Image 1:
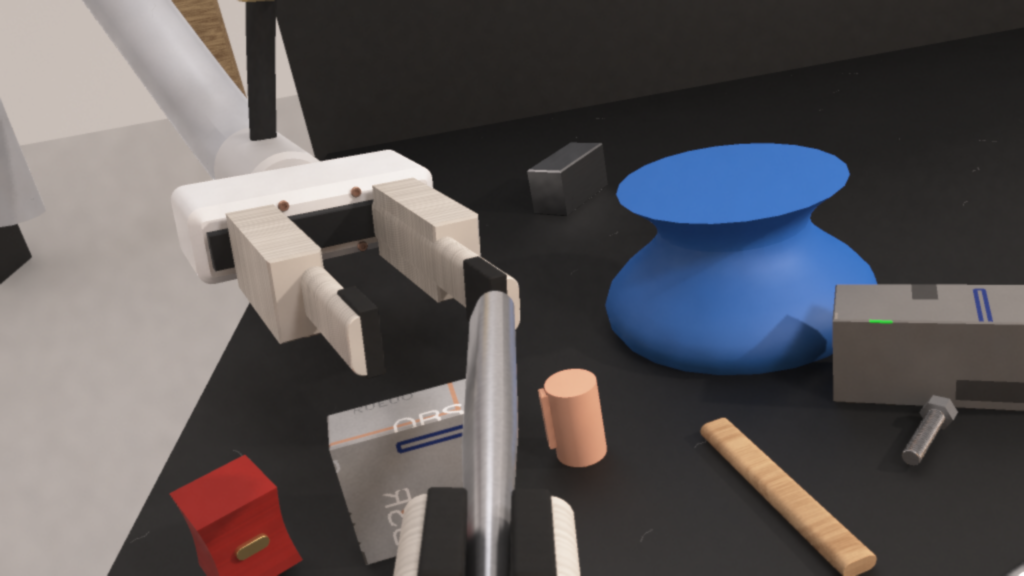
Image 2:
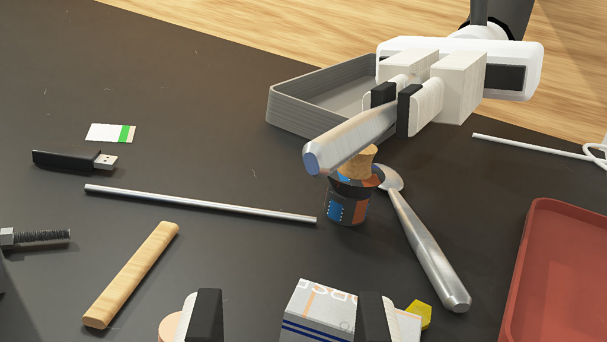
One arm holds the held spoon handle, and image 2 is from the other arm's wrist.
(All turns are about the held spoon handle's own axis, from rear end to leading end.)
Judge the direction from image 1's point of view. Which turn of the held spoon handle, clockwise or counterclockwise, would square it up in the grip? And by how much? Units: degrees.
20.3° counterclockwise
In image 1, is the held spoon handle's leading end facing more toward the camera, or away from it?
Away
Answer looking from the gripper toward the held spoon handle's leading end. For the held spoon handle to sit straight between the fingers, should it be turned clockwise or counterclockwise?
Counterclockwise
